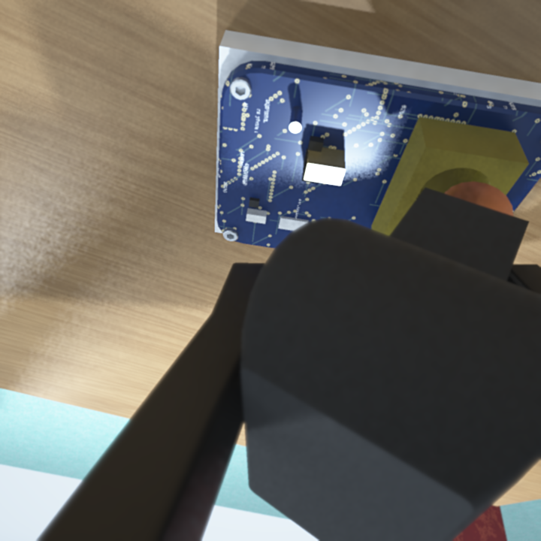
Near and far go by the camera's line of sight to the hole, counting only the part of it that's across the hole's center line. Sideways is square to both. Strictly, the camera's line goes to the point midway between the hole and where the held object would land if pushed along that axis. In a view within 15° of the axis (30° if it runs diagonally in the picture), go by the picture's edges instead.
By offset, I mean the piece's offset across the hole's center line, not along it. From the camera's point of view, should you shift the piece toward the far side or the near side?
The far side
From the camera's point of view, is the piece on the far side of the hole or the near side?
The near side
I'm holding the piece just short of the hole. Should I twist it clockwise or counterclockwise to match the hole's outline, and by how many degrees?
Clockwise, 9 degrees.
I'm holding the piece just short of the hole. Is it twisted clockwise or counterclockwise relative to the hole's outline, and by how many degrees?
Counterclockwise, 9 degrees.
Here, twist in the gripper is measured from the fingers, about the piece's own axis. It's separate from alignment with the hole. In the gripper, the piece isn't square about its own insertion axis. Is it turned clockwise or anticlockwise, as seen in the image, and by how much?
clockwise, 2°
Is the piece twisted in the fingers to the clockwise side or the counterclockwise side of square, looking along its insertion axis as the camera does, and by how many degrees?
the clockwise side, 2 degrees
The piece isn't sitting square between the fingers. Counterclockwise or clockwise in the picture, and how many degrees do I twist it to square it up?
Counterclockwise, 2°
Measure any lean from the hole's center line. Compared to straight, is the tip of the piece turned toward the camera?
No
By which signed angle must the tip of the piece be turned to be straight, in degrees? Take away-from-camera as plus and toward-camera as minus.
-19°
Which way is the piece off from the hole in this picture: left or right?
right
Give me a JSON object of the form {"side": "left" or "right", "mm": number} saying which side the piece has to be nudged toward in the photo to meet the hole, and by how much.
{"side": "left", "mm": 4.3}
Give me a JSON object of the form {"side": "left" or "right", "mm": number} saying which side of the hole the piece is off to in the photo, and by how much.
{"side": "right", "mm": 4.3}
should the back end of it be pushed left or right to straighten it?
right
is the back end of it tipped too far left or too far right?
left
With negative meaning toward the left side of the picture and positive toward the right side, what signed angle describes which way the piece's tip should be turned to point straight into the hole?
-22°
